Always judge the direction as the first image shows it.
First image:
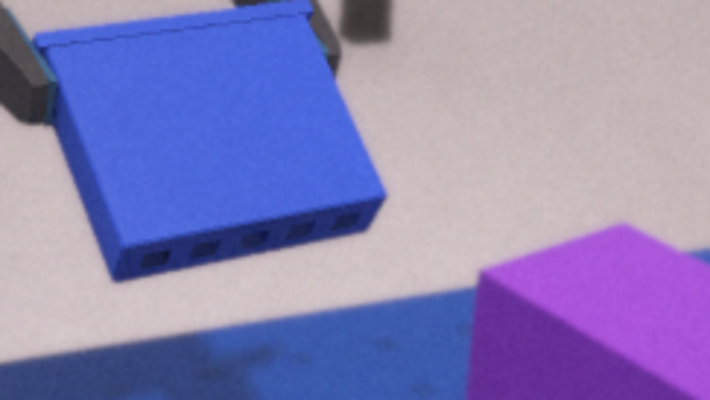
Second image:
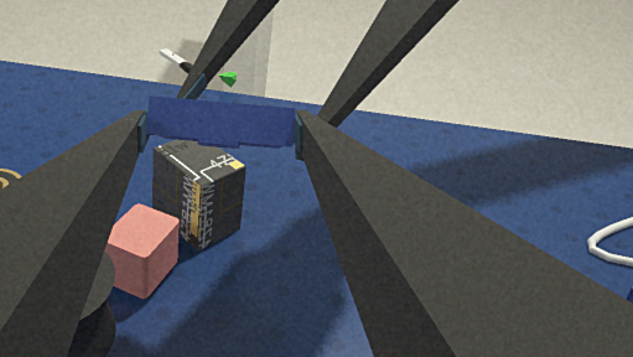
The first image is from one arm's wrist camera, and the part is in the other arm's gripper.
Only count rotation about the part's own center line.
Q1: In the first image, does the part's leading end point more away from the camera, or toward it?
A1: Toward
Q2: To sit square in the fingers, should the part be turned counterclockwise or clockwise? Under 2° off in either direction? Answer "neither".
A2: Clockwise
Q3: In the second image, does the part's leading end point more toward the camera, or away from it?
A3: Away
